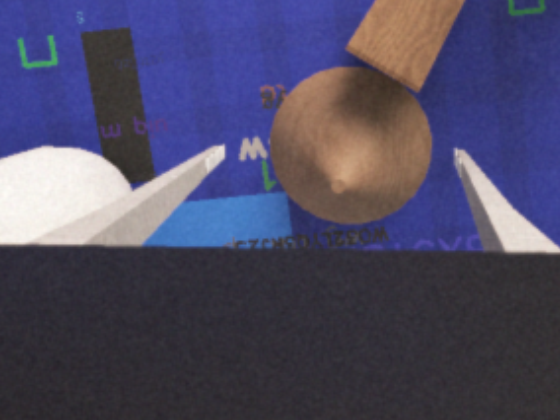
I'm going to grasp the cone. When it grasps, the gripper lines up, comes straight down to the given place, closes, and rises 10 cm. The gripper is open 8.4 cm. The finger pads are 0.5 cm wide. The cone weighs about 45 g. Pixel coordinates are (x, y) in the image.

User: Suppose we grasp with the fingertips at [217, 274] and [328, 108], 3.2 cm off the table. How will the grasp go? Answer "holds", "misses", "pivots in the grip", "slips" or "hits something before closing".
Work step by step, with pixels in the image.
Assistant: Way in: clear.
Between the pads: nothing. They close 0.3 cm to the side of it.
Answer: misses
